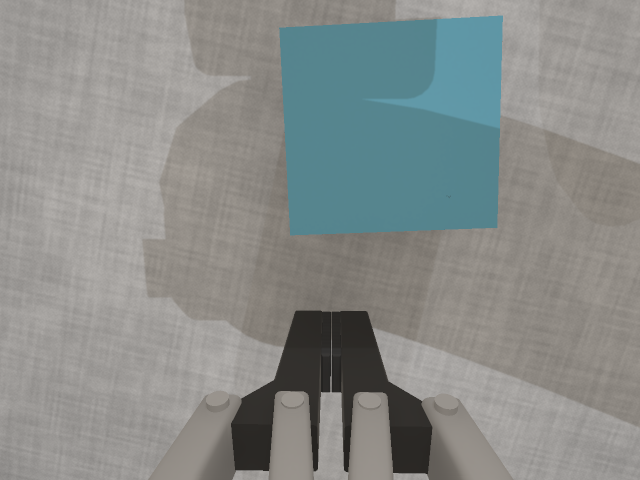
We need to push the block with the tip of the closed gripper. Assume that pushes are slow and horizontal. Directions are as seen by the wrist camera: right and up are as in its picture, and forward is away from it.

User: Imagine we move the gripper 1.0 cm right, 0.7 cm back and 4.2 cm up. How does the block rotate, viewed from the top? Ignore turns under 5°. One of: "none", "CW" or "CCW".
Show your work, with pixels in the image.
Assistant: The push goes from (331, 327) to (365, 187).
In the image, it goes mostly up.
The center of mass is at (380, 139). Projected to the push's height, it's at (374, 143).
The push's line passes through the center of mass.
Pushing up, through the center of mass, slides it with almost no turn.
Answer: none
